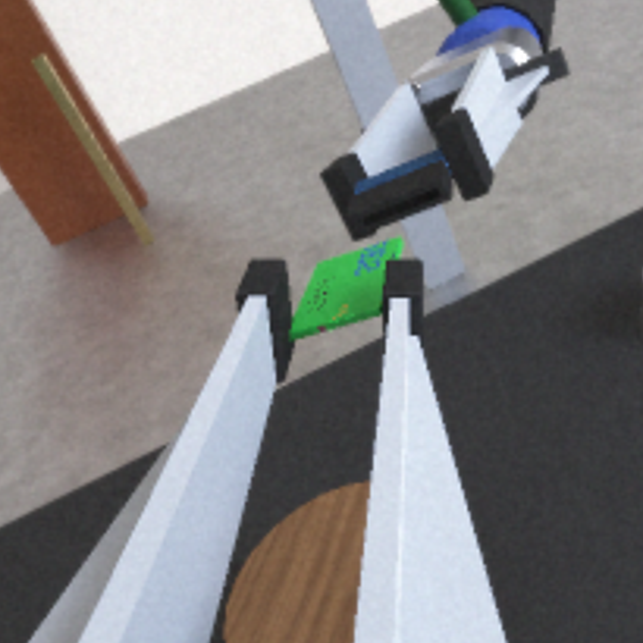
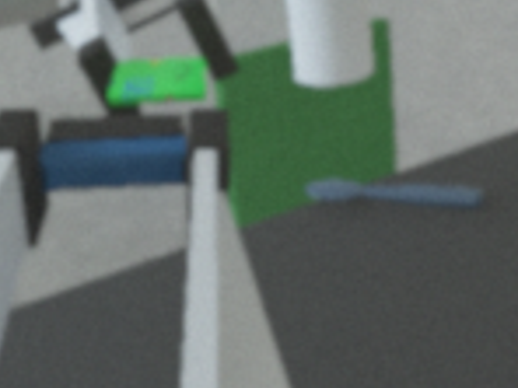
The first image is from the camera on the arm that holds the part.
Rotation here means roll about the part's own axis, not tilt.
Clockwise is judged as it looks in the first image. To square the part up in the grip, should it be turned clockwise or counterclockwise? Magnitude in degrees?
clockwise, 23°
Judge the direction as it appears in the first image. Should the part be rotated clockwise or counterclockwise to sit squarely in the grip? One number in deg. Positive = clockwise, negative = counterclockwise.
23
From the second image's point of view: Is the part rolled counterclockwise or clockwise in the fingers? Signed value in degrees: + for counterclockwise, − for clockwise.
-23
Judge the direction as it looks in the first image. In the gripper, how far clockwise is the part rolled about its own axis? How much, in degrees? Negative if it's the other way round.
-23
